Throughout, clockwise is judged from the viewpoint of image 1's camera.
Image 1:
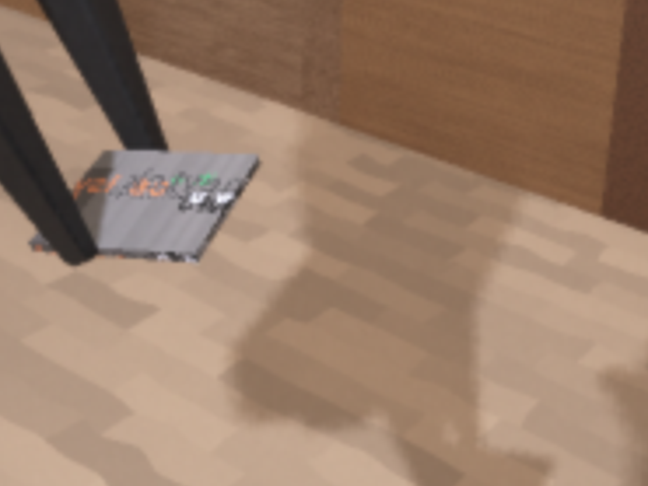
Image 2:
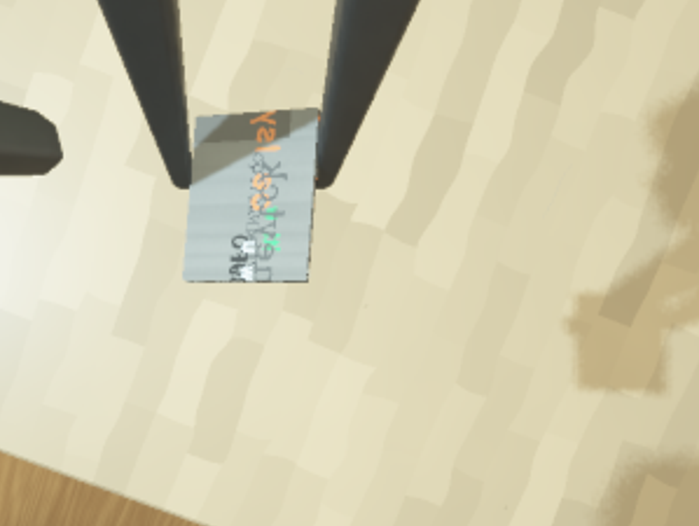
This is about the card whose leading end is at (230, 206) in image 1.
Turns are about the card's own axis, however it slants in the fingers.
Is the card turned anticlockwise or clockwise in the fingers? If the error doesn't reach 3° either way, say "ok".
Anticlockwise
